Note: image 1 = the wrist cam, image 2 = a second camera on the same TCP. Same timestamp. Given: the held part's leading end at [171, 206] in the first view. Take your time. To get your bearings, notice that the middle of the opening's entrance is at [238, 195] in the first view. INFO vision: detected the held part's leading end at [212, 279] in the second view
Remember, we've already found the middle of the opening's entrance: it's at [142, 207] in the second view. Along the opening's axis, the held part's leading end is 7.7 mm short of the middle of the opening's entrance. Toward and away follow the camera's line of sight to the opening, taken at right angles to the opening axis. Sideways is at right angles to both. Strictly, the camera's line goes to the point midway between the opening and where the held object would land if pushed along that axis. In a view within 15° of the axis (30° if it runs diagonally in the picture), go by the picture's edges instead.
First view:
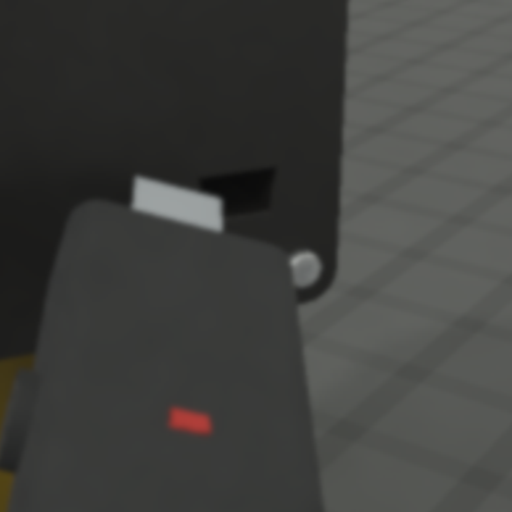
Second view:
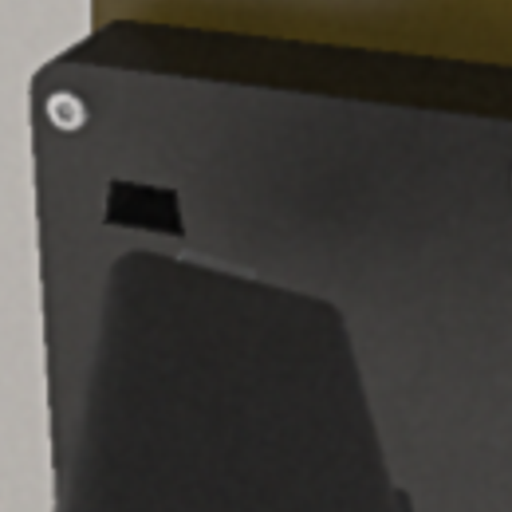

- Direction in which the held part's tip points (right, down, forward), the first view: [0.03, -0.49, 0.87]
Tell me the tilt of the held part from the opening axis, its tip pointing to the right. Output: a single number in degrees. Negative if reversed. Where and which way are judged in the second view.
-12.8
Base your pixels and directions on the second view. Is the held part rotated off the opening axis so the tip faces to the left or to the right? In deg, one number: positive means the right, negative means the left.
-12.8
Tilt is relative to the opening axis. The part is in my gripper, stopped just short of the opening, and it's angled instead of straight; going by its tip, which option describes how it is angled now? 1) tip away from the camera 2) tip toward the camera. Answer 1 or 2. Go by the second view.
1
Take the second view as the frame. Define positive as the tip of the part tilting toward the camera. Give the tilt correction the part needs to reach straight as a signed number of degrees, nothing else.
19.2
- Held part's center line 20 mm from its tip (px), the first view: [168, 303]
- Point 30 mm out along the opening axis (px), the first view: [356, 292]
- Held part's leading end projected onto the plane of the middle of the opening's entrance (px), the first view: [148, 184]
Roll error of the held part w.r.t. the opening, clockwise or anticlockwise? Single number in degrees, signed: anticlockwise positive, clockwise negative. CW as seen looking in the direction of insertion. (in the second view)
-15.9
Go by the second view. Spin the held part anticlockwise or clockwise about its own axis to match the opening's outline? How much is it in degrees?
15.9° anticlockwise
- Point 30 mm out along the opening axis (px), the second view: [14, 337]
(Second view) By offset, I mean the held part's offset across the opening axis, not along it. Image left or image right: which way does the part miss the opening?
Image right
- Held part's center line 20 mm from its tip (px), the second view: [215, 361]
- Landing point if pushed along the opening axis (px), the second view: [236, 248]
